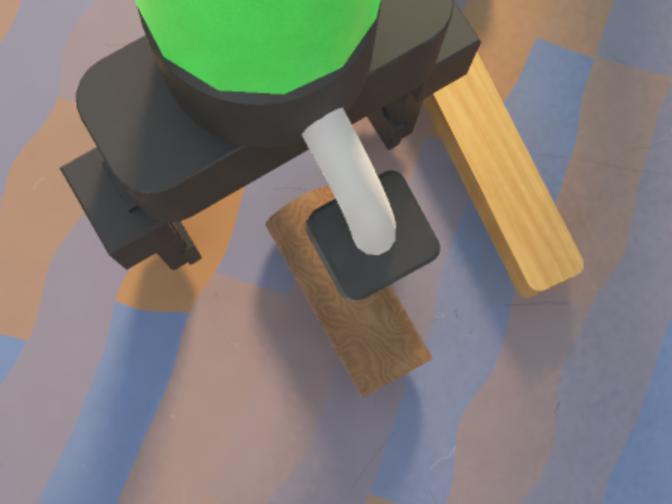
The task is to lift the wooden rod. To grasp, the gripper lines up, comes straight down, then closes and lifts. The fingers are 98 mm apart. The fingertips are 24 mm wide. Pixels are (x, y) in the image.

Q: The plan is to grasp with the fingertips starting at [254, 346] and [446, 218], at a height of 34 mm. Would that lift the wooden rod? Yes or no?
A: No
